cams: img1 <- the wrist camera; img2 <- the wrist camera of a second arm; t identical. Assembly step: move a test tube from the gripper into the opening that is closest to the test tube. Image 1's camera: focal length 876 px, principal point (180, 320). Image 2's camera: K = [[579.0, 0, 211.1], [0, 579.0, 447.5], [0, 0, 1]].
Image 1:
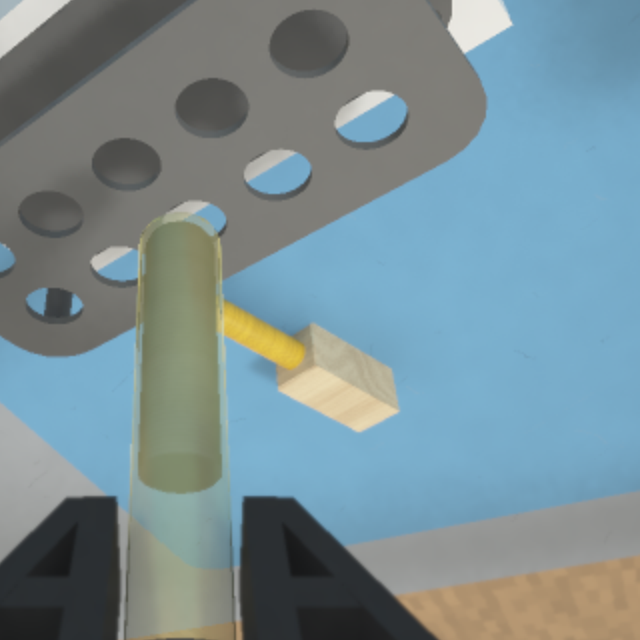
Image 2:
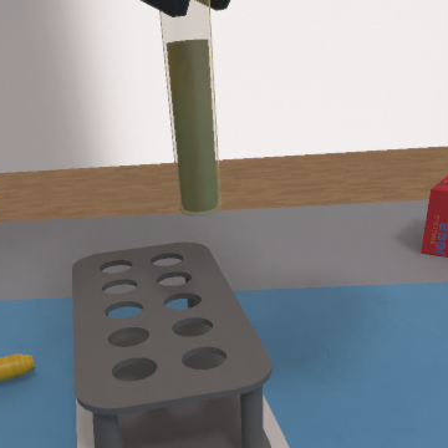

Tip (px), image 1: (179, 238)
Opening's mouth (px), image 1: (211, 109)
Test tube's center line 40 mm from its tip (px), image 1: (179, 572)
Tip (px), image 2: (200, 210)
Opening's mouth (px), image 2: (192, 326)
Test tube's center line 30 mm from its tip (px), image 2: (187, 44)
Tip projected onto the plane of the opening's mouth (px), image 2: (208, 320)
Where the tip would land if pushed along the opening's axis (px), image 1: (179, 95)
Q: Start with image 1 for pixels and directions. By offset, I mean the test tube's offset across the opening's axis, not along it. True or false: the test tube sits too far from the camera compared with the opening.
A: False
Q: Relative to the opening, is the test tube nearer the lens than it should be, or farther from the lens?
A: Nearer
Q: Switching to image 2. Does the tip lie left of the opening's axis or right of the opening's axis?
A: Right
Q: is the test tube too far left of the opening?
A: no
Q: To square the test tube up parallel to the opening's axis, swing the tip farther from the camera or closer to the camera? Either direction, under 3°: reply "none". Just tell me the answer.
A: none
